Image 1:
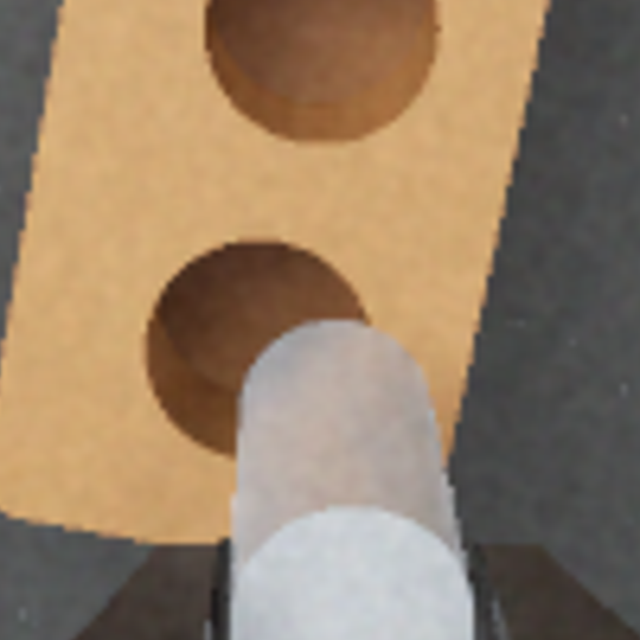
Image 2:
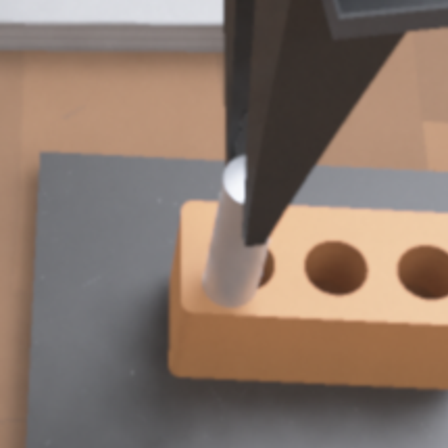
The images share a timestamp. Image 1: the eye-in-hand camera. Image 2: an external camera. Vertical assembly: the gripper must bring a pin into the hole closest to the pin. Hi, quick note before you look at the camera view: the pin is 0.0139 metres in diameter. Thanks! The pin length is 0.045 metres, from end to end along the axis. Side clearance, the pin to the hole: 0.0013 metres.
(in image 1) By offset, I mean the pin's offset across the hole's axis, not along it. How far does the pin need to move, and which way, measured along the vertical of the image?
4.5 mm toward the top

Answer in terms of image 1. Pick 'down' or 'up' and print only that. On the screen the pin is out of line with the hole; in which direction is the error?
down

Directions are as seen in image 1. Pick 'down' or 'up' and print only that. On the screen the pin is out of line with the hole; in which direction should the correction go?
up

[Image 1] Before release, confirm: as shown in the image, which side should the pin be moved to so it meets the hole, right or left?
Left

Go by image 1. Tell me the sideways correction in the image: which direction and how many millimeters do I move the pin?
Left, 5.5 mm

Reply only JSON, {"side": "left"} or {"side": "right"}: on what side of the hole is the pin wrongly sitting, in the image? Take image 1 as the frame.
{"side": "right"}
